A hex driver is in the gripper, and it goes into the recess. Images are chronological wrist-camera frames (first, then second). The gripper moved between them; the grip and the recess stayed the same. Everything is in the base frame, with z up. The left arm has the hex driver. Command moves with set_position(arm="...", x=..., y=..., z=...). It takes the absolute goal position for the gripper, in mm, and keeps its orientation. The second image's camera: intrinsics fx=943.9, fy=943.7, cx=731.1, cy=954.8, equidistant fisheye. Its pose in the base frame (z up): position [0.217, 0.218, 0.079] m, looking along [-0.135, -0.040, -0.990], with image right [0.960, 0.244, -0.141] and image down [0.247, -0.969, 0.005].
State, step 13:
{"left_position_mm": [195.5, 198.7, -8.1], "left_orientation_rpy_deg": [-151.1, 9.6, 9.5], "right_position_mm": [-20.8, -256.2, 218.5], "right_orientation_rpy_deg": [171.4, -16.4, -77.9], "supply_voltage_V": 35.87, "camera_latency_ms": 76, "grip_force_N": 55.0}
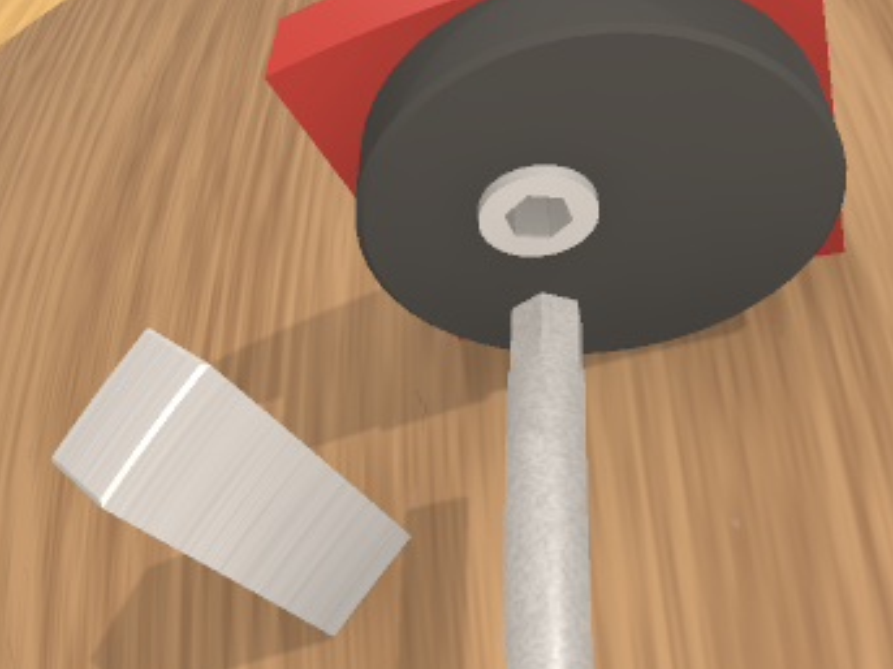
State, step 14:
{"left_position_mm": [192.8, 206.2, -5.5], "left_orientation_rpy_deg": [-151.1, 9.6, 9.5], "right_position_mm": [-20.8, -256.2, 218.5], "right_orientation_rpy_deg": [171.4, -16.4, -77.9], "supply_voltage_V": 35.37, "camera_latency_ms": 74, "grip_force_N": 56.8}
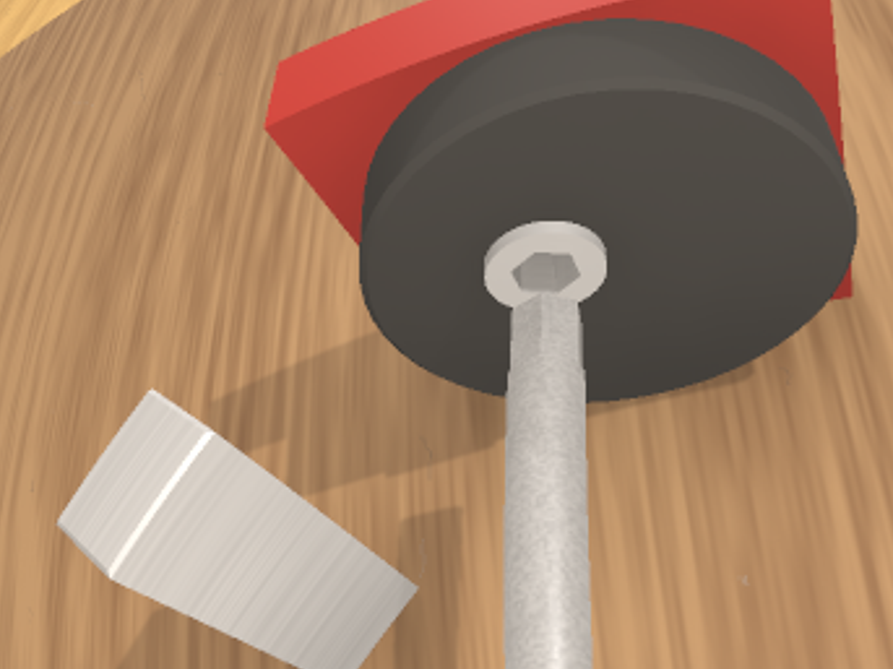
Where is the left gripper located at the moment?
[192.8, 206.2, -5.5]
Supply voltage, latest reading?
35.37 V
